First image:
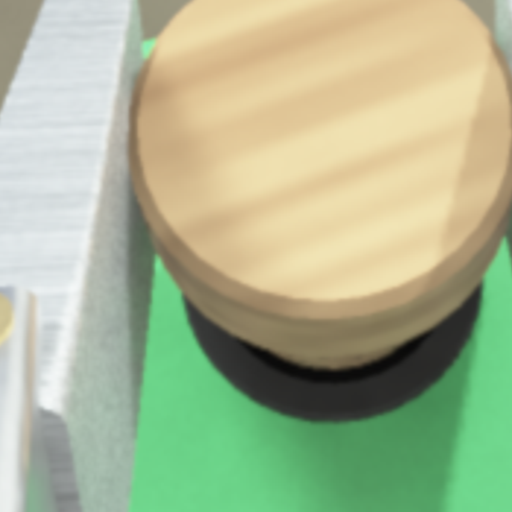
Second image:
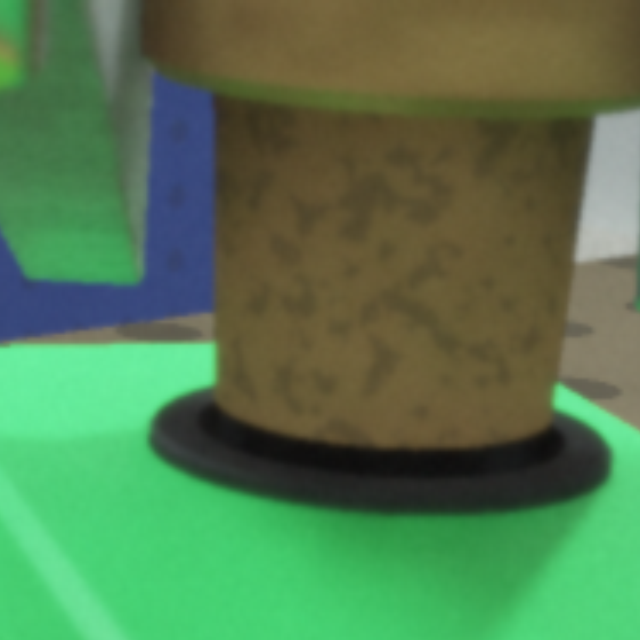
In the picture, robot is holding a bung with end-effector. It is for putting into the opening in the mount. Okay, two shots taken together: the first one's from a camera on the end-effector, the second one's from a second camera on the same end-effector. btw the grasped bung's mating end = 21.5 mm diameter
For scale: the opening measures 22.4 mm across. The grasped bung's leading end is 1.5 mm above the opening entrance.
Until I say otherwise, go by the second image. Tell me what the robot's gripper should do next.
It's lined up and straight, so slide it straight in.
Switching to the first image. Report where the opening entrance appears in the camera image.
(331, 259)
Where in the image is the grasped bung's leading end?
(331, 254)
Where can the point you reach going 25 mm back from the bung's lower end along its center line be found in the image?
(324, 135)
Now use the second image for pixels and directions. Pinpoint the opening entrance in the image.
(381, 427)
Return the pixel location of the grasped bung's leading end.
(383, 403)
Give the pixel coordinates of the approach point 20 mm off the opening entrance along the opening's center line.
(407, 72)
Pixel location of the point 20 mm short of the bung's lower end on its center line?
(408, 43)
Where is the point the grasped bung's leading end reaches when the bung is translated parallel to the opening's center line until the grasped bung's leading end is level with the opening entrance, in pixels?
(381, 428)
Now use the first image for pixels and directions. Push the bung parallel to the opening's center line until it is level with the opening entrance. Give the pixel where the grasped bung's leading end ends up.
(331, 260)
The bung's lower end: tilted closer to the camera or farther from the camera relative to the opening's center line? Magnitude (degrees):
0 degrees
